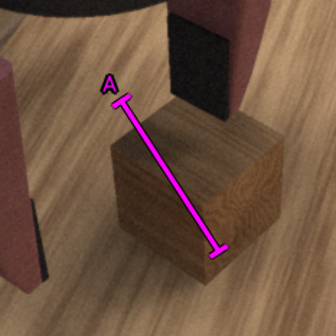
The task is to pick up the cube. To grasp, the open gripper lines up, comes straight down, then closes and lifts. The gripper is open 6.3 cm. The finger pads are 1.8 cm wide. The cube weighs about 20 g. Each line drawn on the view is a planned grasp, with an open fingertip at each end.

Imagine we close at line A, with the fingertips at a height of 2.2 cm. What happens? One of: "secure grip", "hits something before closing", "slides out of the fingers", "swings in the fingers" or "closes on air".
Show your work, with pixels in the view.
Open fingertips: (121, 101) and (218, 251)
Way in: clear.
The fingers overlap it by 1.1 cm from their tips.
Width at the pads: 3.7 cm
Once gripped, the pads press on it about 10° from head-on.
Weight: about 20 g
Center of mass: (199, 183), 0.8 cm horizontally from the middle of where it's gripped
The pads can hold that.
Answer: secure grip
